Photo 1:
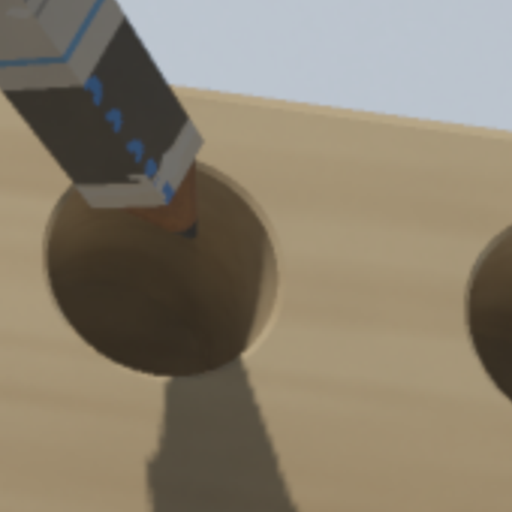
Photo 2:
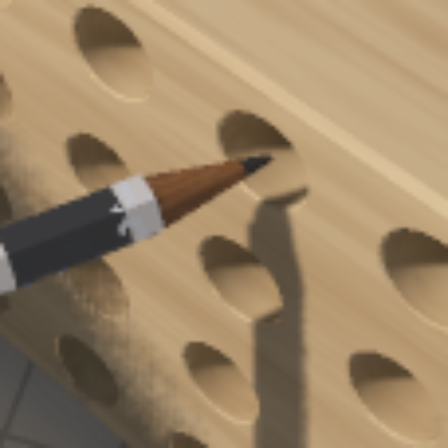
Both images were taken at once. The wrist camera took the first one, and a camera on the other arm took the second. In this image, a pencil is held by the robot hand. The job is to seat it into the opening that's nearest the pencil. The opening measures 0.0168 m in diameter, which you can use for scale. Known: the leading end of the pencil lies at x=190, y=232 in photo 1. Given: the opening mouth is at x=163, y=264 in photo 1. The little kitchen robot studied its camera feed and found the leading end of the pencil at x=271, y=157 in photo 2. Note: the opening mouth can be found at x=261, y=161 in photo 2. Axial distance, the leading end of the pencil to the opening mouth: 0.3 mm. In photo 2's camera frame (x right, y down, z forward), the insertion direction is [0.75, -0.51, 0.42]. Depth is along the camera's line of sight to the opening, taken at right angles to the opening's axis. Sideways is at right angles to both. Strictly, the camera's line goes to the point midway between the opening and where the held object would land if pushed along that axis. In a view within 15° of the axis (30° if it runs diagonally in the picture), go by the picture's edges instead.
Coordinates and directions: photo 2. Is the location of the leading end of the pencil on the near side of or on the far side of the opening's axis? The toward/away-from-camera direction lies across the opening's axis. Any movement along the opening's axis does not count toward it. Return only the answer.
near side
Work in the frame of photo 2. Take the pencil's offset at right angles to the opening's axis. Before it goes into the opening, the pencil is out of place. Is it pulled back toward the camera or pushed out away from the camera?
Pulled back
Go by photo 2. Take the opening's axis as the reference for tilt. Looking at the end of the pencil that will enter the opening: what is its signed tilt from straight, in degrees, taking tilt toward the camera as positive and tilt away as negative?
14°
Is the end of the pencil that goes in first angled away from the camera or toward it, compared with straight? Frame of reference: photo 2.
toward
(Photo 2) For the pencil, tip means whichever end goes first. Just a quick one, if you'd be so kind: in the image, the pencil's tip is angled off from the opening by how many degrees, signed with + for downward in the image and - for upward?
+17°
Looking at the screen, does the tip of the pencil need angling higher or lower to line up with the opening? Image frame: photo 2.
Higher
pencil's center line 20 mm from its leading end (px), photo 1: x=129, y=144
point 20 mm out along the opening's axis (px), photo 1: x=215, y=160
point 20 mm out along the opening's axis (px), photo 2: x=170, y=234
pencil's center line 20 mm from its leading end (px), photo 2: x=147, y=205
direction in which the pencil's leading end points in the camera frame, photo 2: [0.93, -0.34, 0.12]
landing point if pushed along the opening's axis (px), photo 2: x=273, y=156
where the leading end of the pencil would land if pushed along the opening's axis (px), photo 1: x=190, y=234
